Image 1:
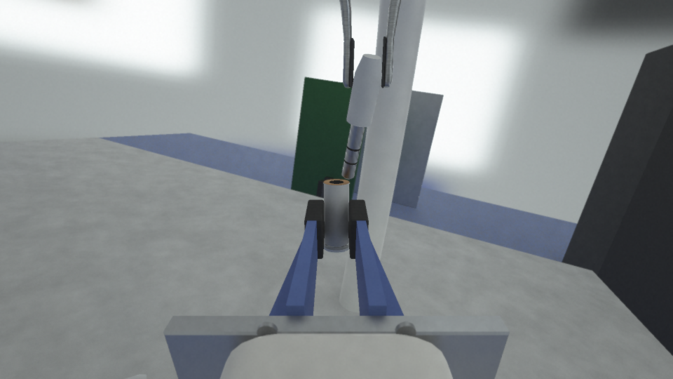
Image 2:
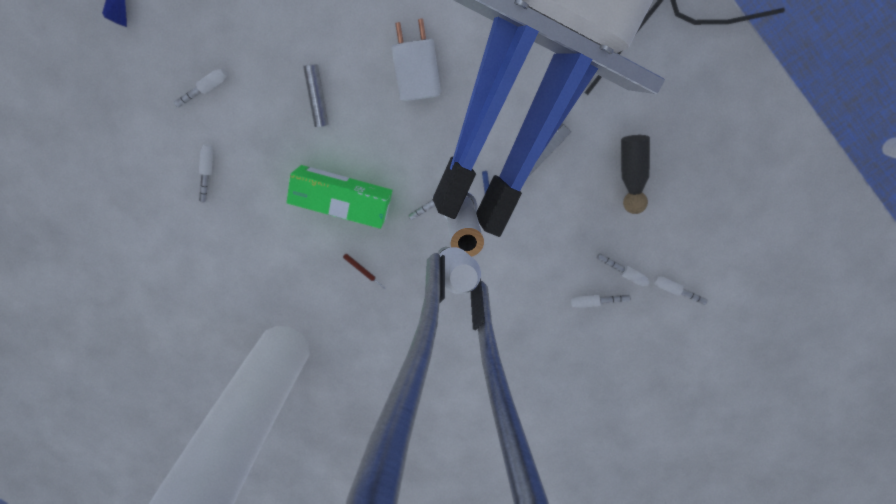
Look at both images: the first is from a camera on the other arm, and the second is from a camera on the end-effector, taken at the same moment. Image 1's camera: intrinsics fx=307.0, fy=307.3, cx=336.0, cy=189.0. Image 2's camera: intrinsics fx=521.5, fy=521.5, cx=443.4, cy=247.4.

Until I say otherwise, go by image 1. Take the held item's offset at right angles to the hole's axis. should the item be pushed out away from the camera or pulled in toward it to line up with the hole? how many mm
pulled in toward the camera, 7.4 mm
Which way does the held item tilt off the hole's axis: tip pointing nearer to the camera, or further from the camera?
Further
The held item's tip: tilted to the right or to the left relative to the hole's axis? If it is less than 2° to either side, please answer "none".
Left
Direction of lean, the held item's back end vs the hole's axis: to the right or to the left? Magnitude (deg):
Right, 9°
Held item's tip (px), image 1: (347, 176)
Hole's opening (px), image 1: (336, 182)
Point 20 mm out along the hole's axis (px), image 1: (336, 140)
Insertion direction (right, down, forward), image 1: [0.00, 0.96, 0.26]
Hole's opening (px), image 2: (467, 242)
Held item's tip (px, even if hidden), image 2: (445, 254)
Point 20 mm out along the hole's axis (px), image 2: (473, 270)
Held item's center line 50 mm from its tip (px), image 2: (460, 274)
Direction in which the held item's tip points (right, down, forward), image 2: [-0.08, -0.09, 0.99]
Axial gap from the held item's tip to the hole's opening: 1.0 mm
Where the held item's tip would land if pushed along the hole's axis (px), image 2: (445, 253)
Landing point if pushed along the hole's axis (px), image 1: (347, 178)
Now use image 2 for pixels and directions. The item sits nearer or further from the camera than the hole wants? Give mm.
Further, 2.8 mm.
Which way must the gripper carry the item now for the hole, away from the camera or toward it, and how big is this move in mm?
Toward the camera, 2.8 mm.
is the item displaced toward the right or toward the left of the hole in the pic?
toward the left
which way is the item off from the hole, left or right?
left
